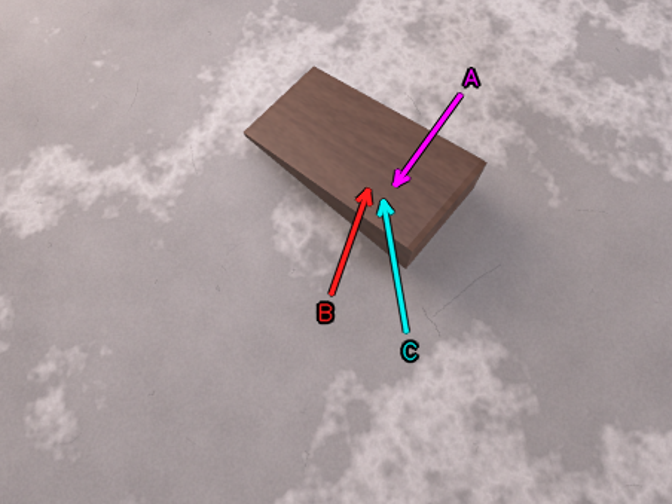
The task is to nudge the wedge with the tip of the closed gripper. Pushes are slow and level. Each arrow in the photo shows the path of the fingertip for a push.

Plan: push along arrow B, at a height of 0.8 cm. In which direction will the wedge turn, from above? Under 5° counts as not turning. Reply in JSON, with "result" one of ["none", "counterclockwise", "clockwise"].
{"result": "none"}
